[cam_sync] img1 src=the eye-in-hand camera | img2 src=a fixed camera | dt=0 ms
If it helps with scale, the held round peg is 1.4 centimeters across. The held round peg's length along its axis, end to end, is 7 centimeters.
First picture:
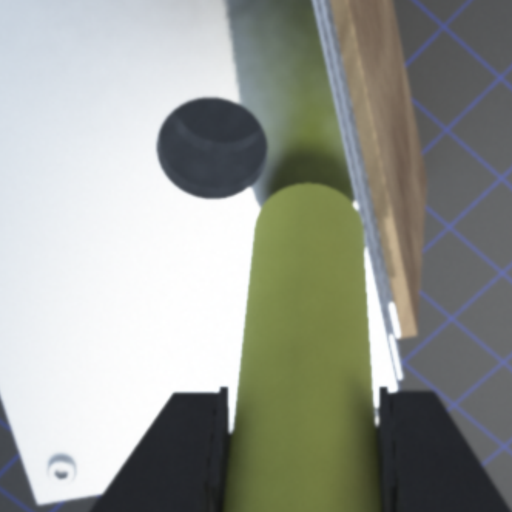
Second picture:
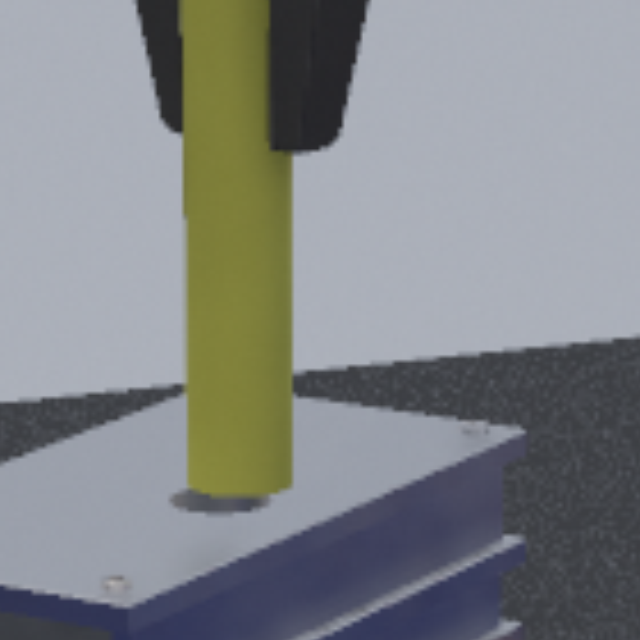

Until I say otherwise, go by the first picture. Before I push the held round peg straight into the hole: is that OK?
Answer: Not yet. Shift the held round peg 13.2 mm left and 7.6 mm toward the camera. Then guide it straight in.
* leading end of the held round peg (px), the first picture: (308, 234)
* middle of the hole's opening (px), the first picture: (211, 149)
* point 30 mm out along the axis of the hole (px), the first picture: (191, 254)
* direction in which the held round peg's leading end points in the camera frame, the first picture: [0.00, -0.39, 0.92]
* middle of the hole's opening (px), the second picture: (221, 499)
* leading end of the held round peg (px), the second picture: (240, 483)
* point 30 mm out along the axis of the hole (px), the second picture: (219, 282)
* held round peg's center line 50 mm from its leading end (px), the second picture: (237, 106)
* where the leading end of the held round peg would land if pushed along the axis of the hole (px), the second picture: (240, 529)
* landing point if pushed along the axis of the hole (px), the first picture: (309, 213)

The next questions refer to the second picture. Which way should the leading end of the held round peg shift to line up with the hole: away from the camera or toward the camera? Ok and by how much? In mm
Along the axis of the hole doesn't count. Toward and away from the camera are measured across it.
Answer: away, 15.0 mm

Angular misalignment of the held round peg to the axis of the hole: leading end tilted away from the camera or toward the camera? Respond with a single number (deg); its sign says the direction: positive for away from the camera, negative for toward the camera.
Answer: 0
